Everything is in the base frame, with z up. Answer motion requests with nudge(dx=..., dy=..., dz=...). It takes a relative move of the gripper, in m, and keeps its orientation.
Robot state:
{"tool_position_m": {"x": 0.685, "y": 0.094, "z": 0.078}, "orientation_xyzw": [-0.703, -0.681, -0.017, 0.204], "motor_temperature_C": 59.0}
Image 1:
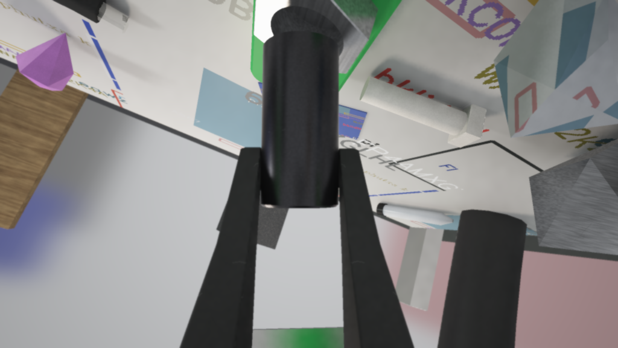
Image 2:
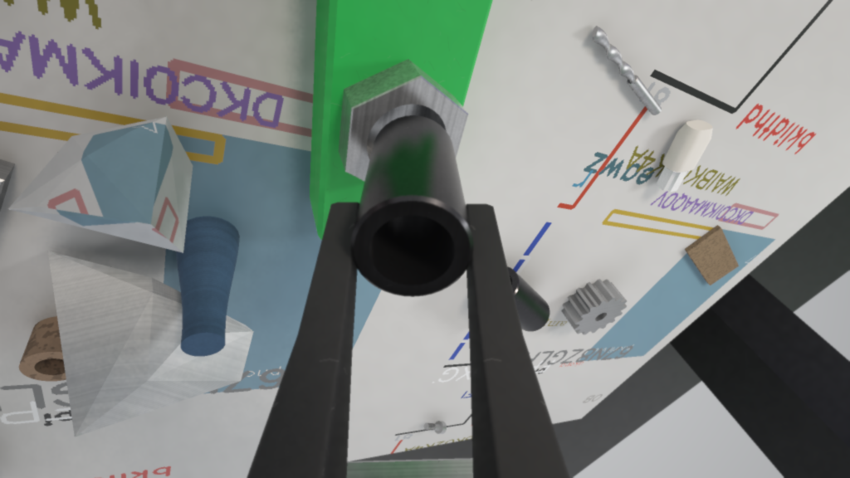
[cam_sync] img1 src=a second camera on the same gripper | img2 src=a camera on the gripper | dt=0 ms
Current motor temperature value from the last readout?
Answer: 59.0 C
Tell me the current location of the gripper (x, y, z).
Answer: {"x": 0.685, "y": 0.094, "z": 0.078}
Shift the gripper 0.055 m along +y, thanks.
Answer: nudge(dx=0.000, dy=0.055, dz=0.000)
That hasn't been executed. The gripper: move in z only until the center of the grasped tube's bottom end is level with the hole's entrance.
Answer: nudge(dx=0.000, dy=0.000, dz=-0.006)
